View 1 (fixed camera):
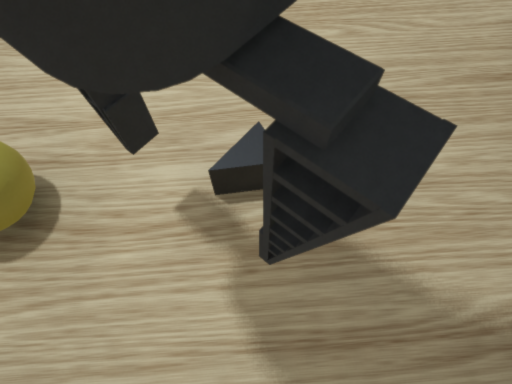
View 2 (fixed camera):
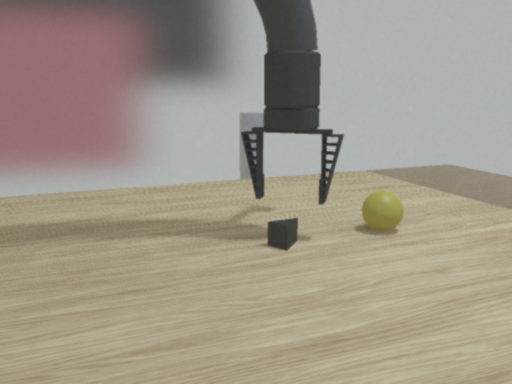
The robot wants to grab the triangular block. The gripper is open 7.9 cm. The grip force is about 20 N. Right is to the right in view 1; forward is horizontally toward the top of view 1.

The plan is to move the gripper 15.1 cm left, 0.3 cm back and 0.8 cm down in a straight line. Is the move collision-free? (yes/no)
no
